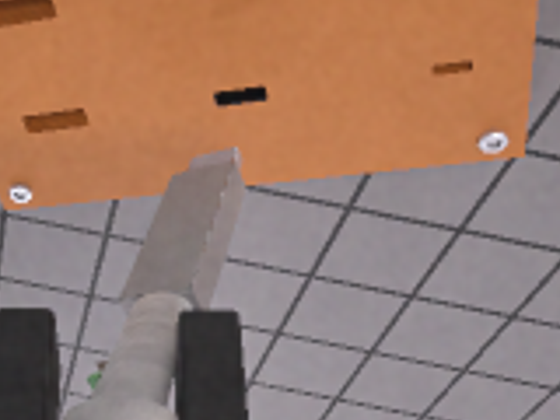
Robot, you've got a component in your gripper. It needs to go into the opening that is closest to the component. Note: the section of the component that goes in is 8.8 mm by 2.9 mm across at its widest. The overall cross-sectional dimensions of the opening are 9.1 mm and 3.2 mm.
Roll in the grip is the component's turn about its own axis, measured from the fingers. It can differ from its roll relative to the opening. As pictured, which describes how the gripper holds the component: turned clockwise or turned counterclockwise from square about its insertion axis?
It's held turned counterclockwise from square.
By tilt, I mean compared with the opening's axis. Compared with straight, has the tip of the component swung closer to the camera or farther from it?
farther
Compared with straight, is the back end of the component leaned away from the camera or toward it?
Toward the camera
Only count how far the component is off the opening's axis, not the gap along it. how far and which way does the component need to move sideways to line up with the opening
3.5 mm right
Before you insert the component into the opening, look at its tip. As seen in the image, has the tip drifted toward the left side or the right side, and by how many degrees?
The right side, 9 degrees
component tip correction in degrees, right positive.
-9
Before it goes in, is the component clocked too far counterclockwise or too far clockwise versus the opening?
counterclockwise
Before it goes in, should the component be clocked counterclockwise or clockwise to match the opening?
clockwise
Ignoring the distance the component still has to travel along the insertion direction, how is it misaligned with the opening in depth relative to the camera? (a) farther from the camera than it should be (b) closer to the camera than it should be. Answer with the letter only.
a
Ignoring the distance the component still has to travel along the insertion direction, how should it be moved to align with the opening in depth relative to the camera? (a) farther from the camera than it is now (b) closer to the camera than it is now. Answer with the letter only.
b
